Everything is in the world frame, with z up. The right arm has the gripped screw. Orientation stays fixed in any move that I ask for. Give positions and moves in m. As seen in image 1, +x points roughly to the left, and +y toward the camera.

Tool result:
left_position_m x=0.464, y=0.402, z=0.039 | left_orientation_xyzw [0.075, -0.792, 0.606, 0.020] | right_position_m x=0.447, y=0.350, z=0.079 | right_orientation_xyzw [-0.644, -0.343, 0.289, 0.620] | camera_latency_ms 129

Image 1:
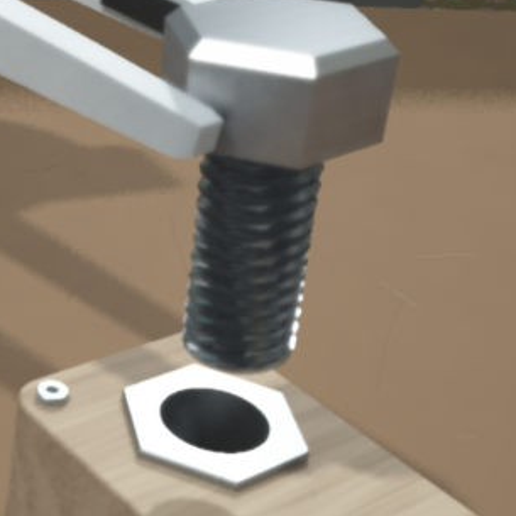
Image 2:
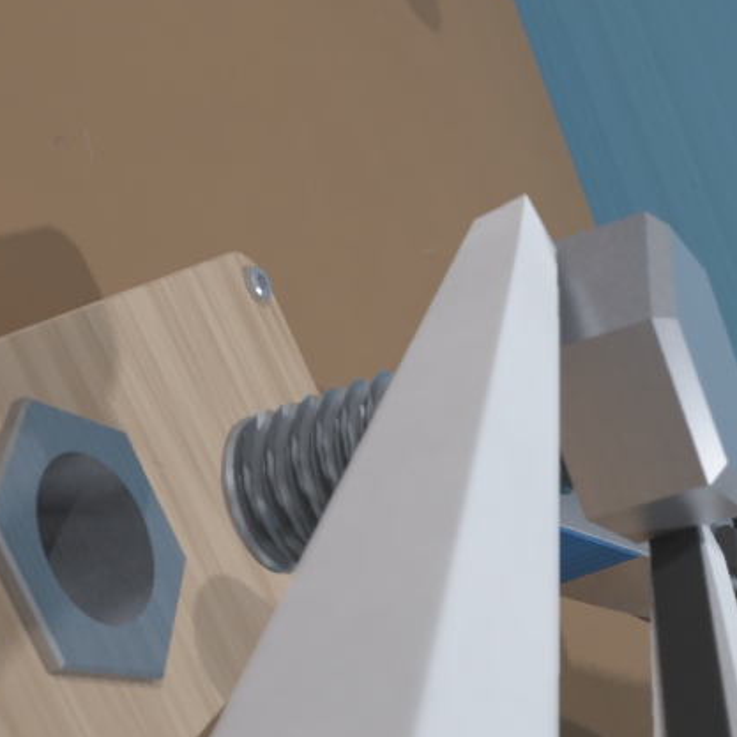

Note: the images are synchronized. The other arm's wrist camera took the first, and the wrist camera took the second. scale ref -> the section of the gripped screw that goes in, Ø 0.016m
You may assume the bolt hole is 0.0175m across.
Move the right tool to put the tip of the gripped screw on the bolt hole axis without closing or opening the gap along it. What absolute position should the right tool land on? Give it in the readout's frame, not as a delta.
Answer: x=0.447, y=0.346, z=0.079

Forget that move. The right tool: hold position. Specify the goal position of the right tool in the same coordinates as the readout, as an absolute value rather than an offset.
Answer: x=0.447, y=0.350, z=0.079
